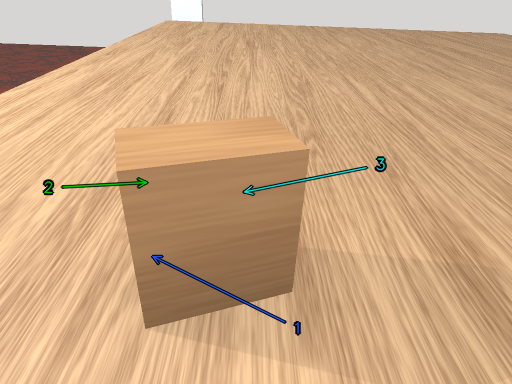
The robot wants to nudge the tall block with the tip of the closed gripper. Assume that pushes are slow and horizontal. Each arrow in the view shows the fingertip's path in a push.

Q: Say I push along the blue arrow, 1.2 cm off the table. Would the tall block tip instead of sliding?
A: No
